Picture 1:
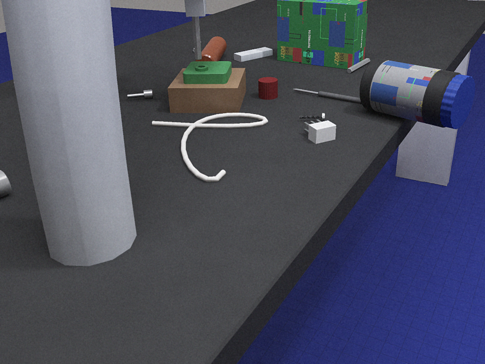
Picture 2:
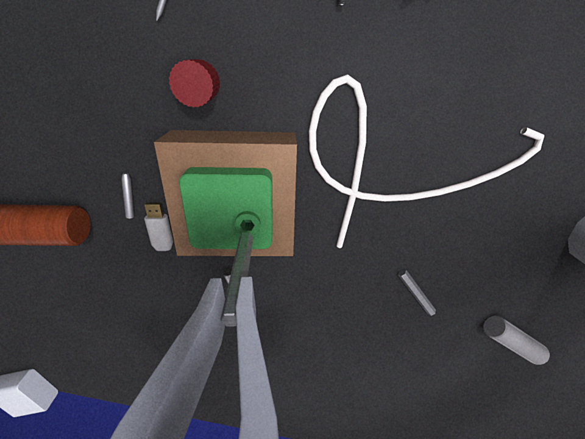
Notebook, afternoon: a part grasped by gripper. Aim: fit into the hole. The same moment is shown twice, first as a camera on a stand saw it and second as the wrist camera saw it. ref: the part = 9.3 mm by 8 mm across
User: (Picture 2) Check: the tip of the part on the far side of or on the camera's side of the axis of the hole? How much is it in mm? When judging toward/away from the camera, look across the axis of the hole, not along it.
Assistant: 3 mm to the far side
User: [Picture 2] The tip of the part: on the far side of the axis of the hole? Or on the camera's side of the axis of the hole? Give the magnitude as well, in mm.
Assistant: 3 mm to the far side
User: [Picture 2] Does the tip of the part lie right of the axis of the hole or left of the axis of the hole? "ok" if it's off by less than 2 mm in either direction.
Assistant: ok
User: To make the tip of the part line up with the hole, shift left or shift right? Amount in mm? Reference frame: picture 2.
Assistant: 1 mm left
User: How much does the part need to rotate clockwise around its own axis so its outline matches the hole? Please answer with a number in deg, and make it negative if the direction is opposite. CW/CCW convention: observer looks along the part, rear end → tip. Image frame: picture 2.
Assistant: 3
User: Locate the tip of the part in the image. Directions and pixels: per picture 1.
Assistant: [198, 59]
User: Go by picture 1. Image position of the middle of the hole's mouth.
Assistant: [201, 66]
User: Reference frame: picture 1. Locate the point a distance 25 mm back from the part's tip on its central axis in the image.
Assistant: [197, 39]
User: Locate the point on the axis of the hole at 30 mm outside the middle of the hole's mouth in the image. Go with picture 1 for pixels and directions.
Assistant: [199, 43]
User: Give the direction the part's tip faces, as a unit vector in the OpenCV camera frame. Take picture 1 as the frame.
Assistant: [0.04, 0.88, 0.47]
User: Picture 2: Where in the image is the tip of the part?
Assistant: [246, 237]
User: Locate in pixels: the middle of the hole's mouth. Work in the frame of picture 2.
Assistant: [247, 225]
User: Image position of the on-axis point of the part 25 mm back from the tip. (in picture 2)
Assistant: [241, 261]
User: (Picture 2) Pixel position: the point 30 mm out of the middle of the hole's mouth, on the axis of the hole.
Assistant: [241, 251]
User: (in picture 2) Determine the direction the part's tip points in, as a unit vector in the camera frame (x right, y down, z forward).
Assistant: [-0.03, -0.49, 0.87]
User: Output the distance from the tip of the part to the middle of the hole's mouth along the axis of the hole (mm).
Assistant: 10
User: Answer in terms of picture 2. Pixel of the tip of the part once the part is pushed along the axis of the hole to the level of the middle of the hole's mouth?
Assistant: [247, 229]
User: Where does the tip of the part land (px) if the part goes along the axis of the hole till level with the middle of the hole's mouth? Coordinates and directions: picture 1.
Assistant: [199, 66]
